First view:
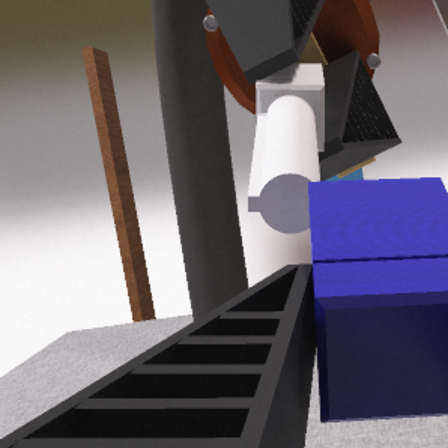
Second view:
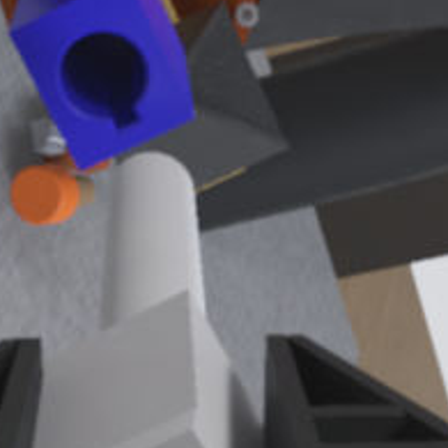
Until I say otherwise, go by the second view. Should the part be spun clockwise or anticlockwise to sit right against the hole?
clockwise
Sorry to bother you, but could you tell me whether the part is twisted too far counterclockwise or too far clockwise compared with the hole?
Counterclockwise
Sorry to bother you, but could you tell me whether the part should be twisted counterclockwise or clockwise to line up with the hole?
Clockwise
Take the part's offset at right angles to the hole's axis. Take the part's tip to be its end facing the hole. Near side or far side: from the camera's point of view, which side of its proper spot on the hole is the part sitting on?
Far side
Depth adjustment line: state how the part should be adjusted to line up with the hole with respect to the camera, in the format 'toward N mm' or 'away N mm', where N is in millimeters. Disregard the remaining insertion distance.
toward 12.4 mm
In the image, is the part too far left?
No
